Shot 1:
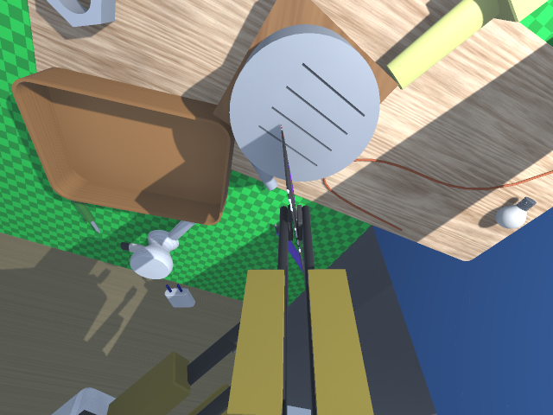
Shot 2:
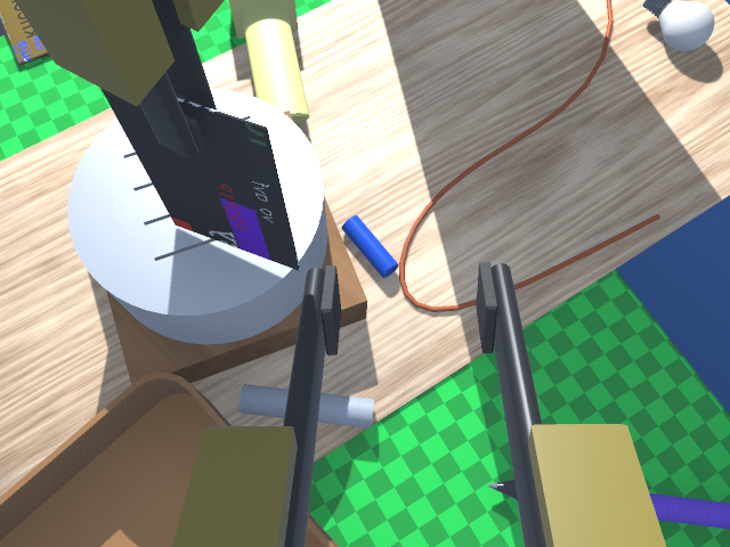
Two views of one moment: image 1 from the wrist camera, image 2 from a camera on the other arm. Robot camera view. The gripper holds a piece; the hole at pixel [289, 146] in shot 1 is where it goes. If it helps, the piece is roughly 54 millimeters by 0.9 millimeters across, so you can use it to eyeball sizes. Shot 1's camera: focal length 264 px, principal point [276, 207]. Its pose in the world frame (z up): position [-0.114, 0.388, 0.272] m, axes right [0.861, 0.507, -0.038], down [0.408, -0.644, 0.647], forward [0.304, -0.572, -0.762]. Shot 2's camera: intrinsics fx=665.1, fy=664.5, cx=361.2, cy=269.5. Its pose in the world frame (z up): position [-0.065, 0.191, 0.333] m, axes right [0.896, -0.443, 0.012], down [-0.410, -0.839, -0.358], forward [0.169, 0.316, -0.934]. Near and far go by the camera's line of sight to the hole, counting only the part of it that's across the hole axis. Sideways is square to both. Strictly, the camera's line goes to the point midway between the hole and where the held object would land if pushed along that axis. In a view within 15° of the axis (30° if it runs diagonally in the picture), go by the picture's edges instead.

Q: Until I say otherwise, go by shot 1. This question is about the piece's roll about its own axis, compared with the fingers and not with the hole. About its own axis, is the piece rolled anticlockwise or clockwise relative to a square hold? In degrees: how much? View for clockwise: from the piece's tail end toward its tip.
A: 7° anticlockwise
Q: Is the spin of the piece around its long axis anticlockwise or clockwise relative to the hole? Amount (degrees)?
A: 44° clockwise
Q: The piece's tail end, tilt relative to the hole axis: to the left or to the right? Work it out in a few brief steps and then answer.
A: Tip at [287, 158]
50 mm back along its center line: [291, 194]
If it were straight, that would be at [286, 199]
The difference has a component of 4.7 px to the right
At about 1.64 px/mm, that's 4.7 / 1.64 = 2.9 mm
Its tail end leans asin(2.9 / 50) = 3° that way, so its tip points to the left
=> Right
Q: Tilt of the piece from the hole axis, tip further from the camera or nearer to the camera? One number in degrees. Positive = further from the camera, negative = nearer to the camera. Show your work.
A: Tip at [287, 158]
50 mm back along its center line: [291, 194]
If it were straight, that would be at [286, 199]
The difference has a component of 4.7 px nearer to the camera
At about 1.29 px/mm, that's 4.7 / 1.29 = 3.6 mm
Its tail end leans asin(3.6 / 50) = 4° that way, so its tip points further from the camera
=> 4
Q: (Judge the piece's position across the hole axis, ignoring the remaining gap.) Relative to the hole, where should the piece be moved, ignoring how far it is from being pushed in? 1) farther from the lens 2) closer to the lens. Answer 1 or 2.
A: 2
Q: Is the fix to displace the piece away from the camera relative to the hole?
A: No
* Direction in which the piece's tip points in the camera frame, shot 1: [-0.02, -0.59, 0.81]
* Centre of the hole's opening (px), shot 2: [222, 236]
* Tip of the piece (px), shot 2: [236, 246]
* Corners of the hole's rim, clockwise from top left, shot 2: [156, 257], [285, 213], [286, 216], [157, 260]
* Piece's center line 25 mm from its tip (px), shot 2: [223, 213]
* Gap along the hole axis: 2.6 mm
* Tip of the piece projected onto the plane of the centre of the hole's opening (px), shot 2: [237, 249]
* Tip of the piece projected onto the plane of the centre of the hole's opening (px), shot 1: [287, 156]
